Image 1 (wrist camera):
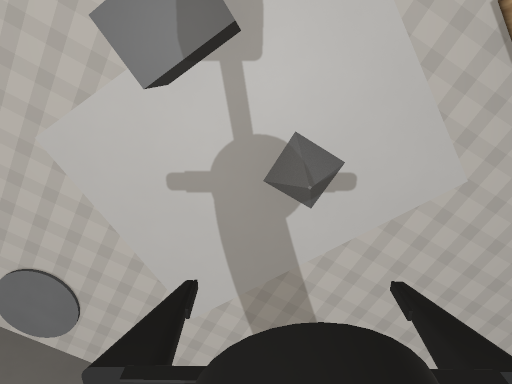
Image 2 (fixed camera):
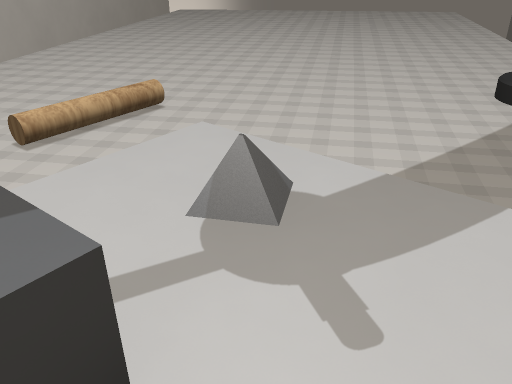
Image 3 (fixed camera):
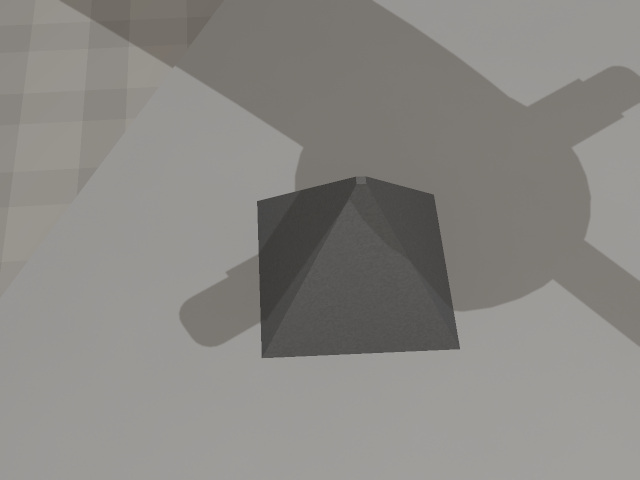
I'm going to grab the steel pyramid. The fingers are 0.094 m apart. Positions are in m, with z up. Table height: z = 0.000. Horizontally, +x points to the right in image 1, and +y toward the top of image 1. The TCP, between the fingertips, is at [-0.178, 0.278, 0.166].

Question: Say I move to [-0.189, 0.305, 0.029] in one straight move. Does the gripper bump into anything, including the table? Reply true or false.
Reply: false

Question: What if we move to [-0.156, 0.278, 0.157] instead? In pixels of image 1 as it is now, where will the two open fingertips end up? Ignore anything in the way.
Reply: [243, 273] and [427, 274]

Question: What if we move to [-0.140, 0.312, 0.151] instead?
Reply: [274, 209] and [467, 209]
